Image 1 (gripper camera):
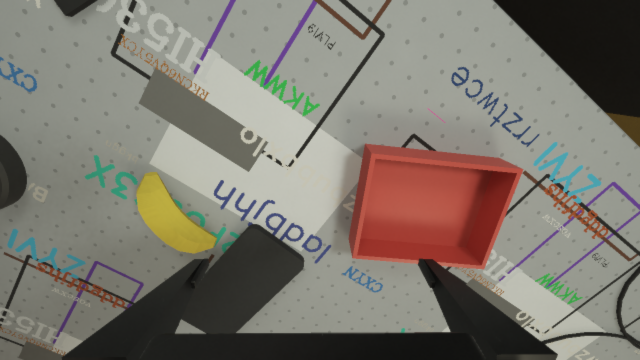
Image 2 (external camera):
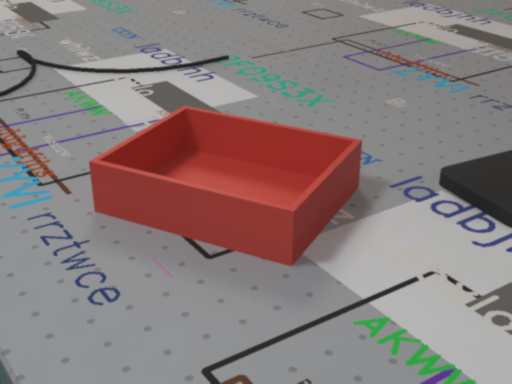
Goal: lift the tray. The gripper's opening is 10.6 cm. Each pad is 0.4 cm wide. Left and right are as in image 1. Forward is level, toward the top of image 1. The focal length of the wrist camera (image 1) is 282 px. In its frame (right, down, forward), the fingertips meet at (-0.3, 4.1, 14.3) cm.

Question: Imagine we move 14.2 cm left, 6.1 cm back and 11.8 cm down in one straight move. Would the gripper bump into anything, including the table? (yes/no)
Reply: no

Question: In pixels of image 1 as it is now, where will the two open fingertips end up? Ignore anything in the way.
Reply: (113, 237) and (223, 237)

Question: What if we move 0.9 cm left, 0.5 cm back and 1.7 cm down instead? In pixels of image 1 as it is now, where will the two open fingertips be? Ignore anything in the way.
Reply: (205, 250) and (391, 250)

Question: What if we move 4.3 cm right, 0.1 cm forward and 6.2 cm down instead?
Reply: (300, 205) and (449, 205)
